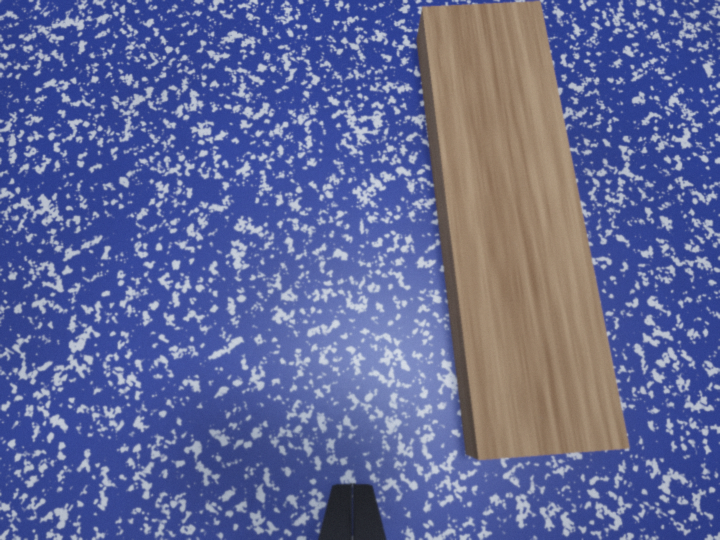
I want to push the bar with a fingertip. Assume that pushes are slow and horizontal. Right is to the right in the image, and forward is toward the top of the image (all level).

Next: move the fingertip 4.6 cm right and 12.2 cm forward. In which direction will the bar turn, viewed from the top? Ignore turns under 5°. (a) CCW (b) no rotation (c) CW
c

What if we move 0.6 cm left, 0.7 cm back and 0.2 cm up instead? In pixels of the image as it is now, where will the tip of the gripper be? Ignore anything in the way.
[330, 515]

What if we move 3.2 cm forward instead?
[352, 381]
